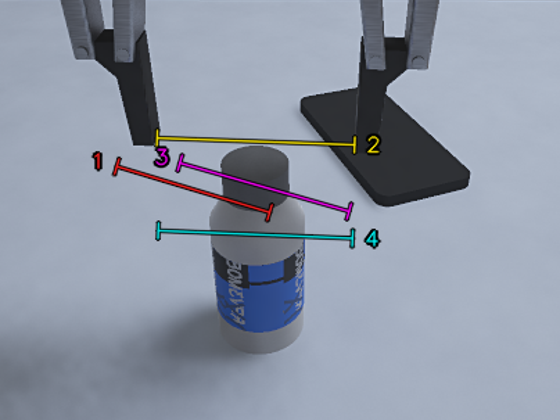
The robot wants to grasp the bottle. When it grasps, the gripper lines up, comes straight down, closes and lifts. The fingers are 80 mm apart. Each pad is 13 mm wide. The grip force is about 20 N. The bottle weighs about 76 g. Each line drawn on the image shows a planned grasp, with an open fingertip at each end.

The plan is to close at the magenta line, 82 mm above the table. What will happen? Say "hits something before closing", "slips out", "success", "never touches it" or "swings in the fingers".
success
